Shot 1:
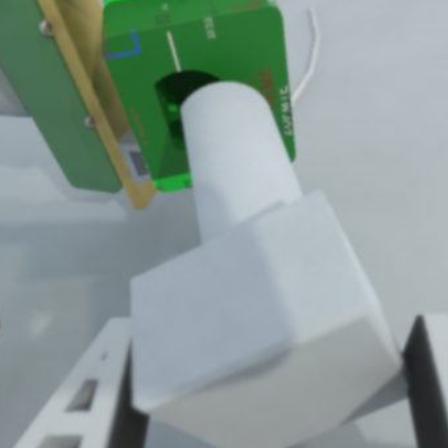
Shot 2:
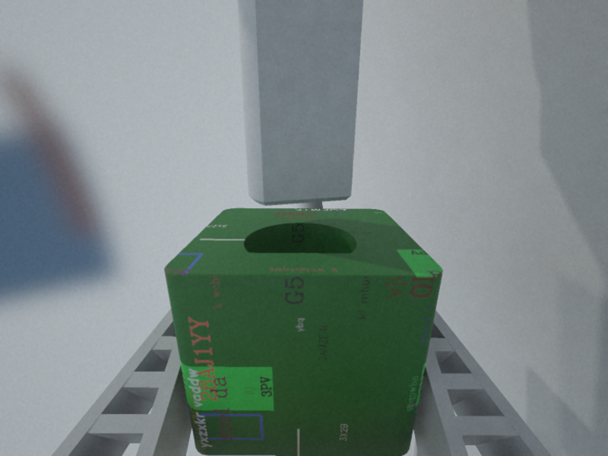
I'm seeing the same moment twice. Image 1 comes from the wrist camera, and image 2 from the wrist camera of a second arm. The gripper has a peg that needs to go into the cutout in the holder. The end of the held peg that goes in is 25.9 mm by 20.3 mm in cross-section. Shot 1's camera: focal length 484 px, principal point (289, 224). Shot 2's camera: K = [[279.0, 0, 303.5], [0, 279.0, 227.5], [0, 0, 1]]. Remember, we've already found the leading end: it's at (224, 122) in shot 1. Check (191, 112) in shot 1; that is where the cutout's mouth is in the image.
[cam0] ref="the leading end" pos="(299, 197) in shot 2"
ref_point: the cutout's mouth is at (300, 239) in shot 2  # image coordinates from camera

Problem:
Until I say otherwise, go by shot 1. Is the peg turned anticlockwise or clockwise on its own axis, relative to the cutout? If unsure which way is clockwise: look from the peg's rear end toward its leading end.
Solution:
anticlockwise
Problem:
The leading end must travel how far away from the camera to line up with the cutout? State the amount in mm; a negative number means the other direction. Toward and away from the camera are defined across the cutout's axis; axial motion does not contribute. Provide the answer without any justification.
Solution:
0.4
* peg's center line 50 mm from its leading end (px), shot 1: (260, 260)
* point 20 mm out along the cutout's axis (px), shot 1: (199, 155)
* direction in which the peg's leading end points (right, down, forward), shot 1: [-0.24, -0.70, 0.67]
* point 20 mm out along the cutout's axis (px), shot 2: (300, 152)
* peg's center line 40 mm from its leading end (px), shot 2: (300, 9)
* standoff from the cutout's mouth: 8.4 mm
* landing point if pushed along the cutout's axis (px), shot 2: (299, 228)
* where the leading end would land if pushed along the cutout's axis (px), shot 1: (220, 106)
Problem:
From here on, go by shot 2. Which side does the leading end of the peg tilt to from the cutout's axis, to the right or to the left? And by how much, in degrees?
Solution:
0 degrees
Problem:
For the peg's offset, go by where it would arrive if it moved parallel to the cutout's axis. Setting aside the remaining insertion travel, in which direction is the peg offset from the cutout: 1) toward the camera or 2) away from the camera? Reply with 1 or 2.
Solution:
2
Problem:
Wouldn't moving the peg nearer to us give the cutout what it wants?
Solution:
Yes
